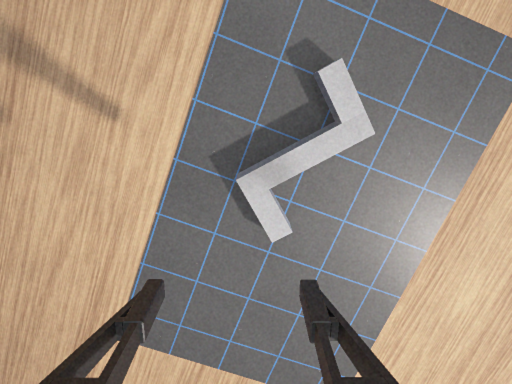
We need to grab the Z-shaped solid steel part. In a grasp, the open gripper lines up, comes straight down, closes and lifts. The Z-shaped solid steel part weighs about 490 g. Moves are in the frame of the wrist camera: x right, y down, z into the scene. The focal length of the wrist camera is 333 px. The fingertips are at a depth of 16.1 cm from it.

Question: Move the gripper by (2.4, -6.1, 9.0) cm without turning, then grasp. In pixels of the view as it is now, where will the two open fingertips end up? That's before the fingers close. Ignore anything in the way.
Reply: (230, 172) and (316, 172)

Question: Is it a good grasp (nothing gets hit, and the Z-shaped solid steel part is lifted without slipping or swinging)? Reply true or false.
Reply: true
